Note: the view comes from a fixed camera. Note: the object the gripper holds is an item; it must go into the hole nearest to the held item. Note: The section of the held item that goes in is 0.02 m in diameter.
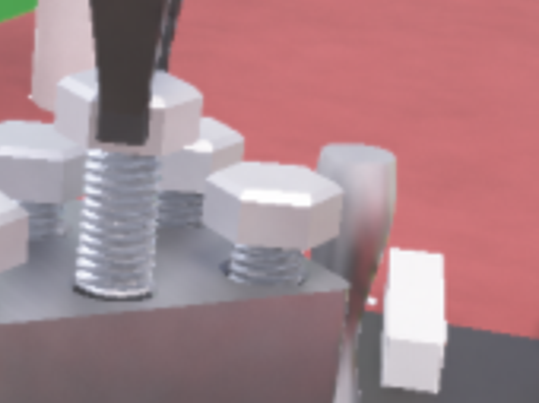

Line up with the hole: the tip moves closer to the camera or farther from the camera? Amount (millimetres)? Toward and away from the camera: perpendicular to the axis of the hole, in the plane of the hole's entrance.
Unclear from this view: probably between 2.0 mm closer and 9.0 mm farther. I'd look again from closer, or from another side.

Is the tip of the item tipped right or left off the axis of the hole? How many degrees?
0 degrees
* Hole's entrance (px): x=113, y=285
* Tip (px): x=113, y=285
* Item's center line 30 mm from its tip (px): x=123, y=171
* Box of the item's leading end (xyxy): [77, 273, 148, 297]
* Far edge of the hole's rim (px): x=114, y=273
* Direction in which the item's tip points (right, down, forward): [-0.08, 0.94, 0.34]
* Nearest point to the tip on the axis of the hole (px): x=113, y=285
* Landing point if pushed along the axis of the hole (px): x=113, y=285
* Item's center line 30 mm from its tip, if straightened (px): x=123, y=171
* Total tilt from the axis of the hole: 0 degrees
